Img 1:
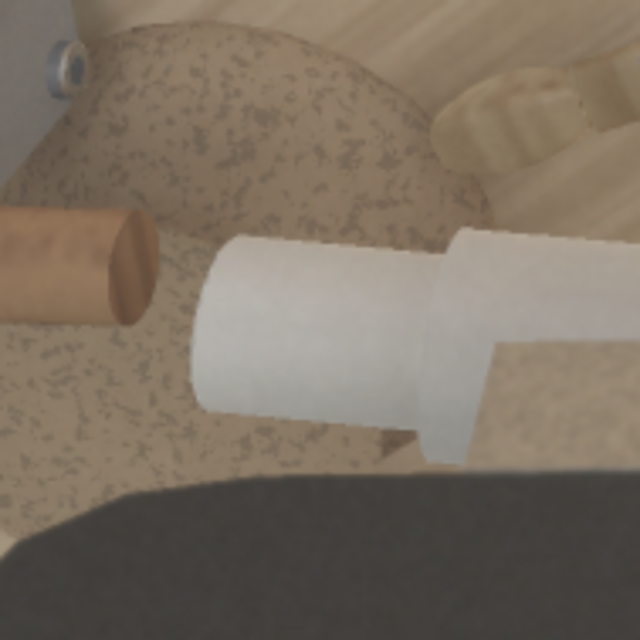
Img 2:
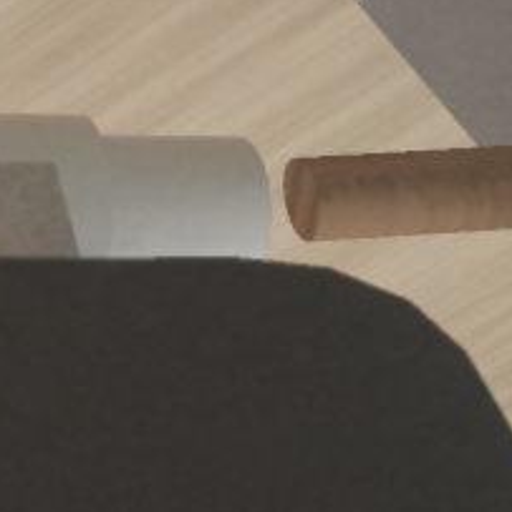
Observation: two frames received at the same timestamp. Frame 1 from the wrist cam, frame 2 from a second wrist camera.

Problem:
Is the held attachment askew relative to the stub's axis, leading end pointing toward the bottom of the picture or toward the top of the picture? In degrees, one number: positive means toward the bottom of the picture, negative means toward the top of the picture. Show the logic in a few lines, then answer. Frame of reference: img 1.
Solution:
Leading end at (222, 321)
10 mm back along its center line: (355, 334)
If it were straight, that would be at (354, 326)
The difference has a component of 8.5 px toward the bottom of the picture
At about 13.9 px/mm, that's 8.5 / 13.9 = 0.6 mm
Its rear end leans asin(0.6 / 10) = 3° that way, so its leading end points toward the top of the picture
Answer: -3
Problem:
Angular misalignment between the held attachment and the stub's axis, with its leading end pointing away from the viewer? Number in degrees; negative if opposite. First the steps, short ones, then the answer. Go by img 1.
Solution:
Leading end at (222, 321)
10 mm back along its center line: (355, 334)
If it were straight, that would be at (354, 326)
The difference has a component of 2.2 px away from the viewer
At about 4.23 px/mm, that's 2.2 / 4.23 = 0.5 mm
Its rear end leans asin(0.5 / 10) = 3° that way, so its leading end points toward the viewer
Answer: -3
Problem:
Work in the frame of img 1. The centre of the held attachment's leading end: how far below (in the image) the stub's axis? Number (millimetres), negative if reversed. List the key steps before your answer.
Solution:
Leading end at (222, 321), stub at (134, 267)
Gap along the axis ≈ 7.3 mm
Pushed straight on, it lands at (127, 318)
Its miss has a component of 51.5 px toward the bottom of the picture
Scale that way ≈ 13.74 px/mm
Offset = 51.5 / 13.74 = 3.7 mm
Answer: 3.7
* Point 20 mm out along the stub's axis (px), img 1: (394, 275)
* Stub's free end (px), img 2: (300, 199)
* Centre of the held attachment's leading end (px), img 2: (245, 199)
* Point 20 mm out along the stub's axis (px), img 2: (116, 210)
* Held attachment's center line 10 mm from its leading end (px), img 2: (152, 198)
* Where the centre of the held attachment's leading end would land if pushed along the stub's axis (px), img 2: (314, 194)
